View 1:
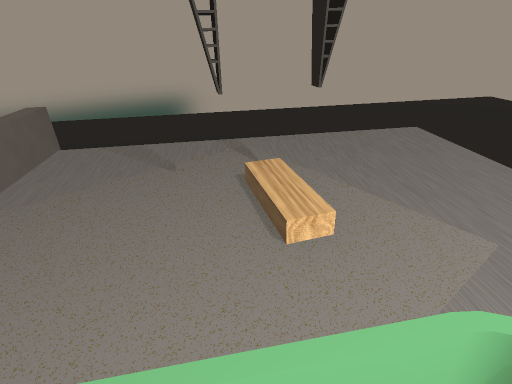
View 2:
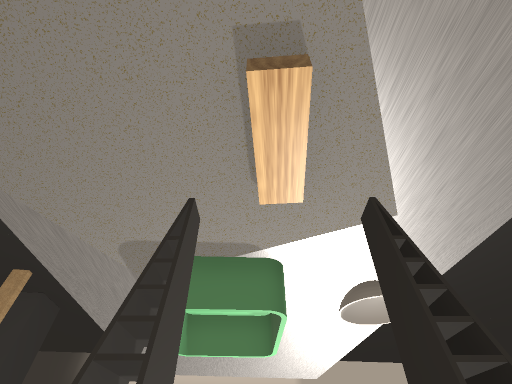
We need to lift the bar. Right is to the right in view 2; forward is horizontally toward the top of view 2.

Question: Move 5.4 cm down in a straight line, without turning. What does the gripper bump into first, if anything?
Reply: Nothing
